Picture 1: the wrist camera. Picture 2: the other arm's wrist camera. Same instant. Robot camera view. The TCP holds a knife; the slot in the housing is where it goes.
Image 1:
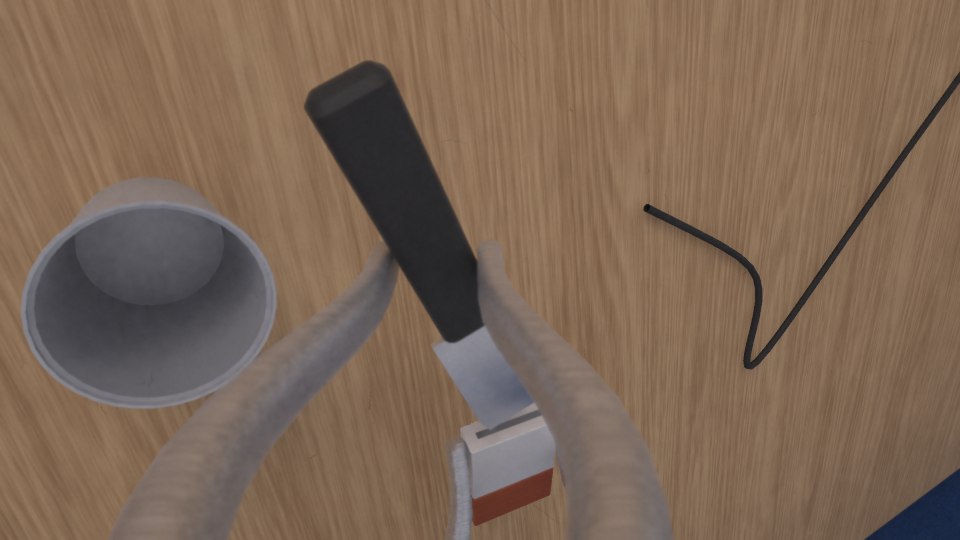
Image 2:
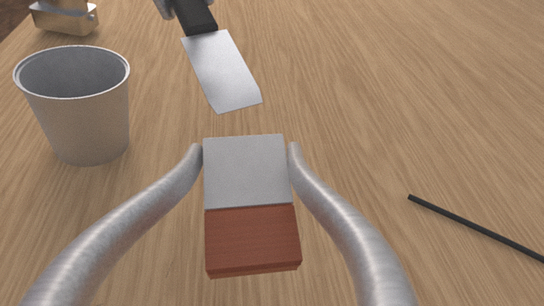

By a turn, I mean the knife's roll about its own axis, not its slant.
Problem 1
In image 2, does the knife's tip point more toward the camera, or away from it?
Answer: toward

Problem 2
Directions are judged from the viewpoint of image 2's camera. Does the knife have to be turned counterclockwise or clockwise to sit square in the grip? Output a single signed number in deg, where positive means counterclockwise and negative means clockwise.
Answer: 26
